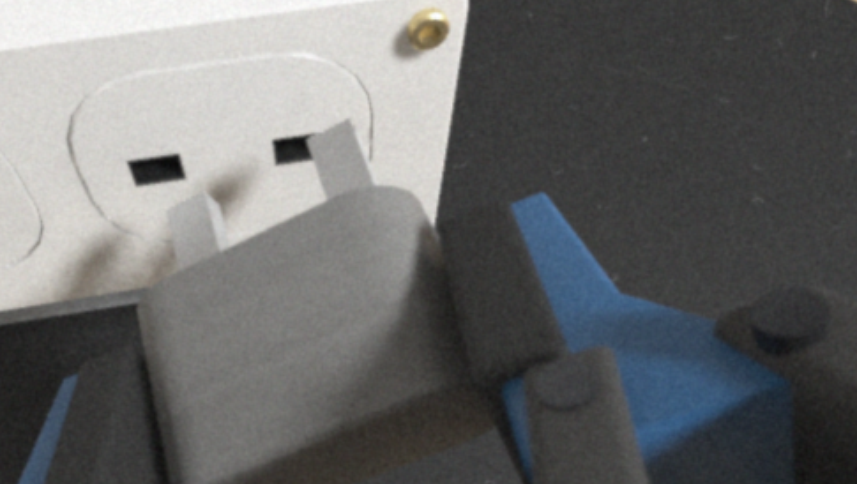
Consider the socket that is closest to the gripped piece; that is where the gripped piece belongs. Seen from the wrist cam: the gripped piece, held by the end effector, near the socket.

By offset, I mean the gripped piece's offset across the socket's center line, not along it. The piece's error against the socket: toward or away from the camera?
Toward
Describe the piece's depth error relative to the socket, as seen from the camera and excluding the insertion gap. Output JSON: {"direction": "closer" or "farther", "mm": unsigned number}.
{"direction": "closer", "mm": 8.7}
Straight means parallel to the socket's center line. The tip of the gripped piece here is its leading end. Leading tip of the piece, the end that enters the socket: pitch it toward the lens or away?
Away
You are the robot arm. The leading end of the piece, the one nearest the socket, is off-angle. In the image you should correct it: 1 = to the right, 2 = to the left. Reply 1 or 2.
1
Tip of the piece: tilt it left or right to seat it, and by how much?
Right by 5°
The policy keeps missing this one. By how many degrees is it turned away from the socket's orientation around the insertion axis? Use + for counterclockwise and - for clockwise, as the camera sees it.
22°
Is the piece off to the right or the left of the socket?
It's off to the right.
